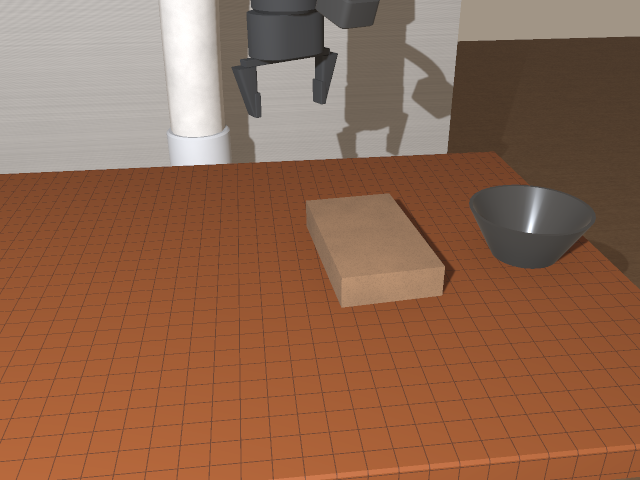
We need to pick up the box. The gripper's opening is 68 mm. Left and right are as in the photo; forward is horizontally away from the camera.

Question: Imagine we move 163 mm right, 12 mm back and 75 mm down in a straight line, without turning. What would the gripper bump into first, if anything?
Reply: Nothing
